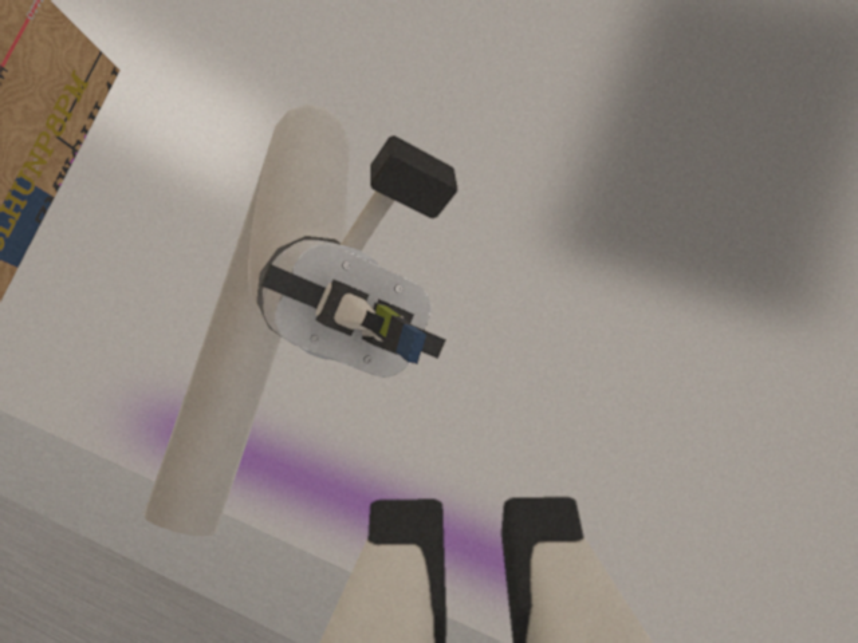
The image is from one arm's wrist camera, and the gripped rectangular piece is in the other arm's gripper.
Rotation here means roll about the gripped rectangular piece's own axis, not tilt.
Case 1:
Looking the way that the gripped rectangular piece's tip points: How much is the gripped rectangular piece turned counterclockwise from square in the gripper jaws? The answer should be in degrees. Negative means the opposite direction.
-11

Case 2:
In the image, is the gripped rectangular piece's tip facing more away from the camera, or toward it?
toward

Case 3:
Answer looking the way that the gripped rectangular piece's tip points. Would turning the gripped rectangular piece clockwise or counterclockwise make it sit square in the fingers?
counterclockwise
